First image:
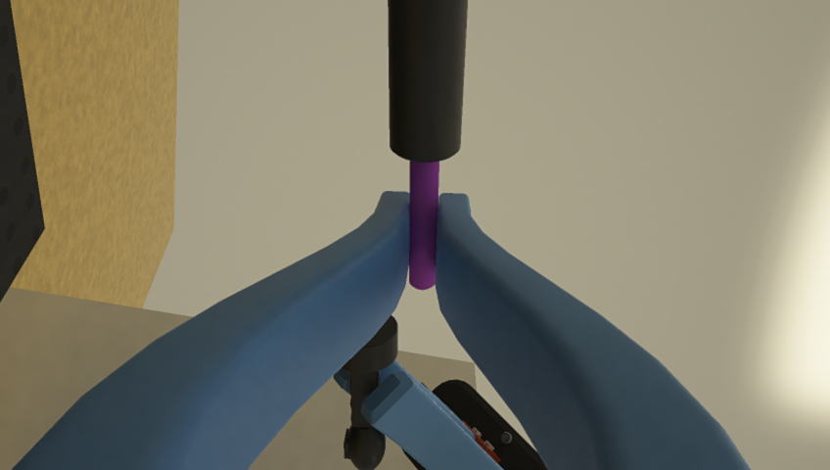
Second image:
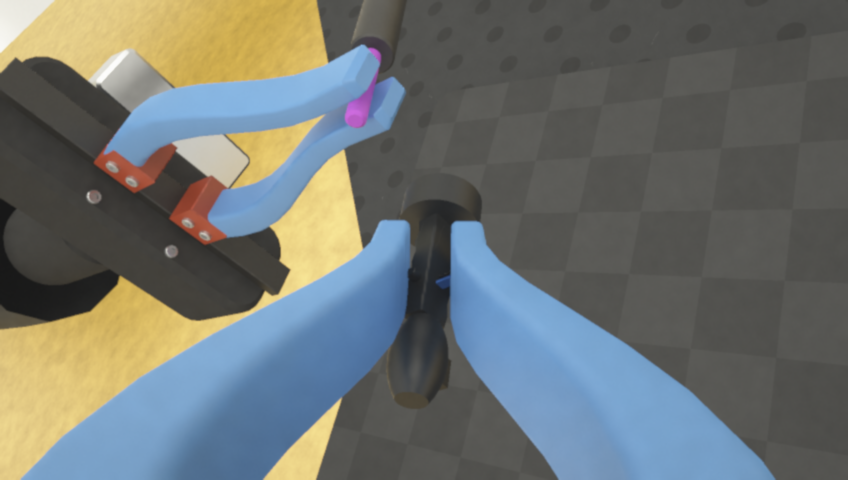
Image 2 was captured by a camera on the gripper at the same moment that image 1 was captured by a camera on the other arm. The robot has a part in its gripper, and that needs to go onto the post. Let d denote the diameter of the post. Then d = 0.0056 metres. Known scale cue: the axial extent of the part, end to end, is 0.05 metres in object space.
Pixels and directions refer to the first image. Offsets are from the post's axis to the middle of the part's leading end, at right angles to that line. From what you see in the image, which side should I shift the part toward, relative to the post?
The right
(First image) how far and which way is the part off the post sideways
13.7 mm left
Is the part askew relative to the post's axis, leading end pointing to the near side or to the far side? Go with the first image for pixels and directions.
Far side
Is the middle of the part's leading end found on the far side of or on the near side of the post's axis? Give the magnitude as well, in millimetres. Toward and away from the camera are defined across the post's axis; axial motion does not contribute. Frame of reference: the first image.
Far side, 19.9 mm
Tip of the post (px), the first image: (422, 284)
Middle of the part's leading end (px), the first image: (364, 325)
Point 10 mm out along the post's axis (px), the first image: (421, 320)
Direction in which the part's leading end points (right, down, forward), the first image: [0.02, -0.88, -0.48]
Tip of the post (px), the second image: (355, 120)
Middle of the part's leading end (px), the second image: (443, 201)
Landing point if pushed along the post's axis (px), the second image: (449, 126)
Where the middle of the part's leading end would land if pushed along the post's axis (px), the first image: (360, 234)
